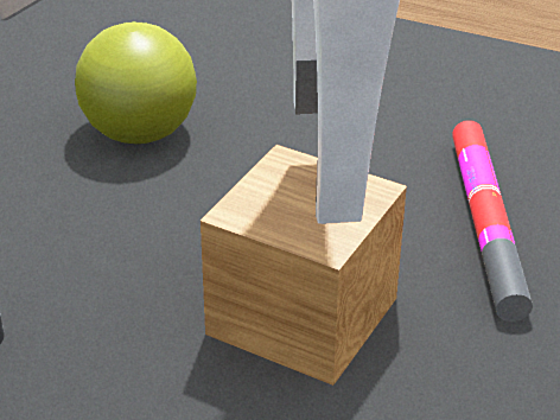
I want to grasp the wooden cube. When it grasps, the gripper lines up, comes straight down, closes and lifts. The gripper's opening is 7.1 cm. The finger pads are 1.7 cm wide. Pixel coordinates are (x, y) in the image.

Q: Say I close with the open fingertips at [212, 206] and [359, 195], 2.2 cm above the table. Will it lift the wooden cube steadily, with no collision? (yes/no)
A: no
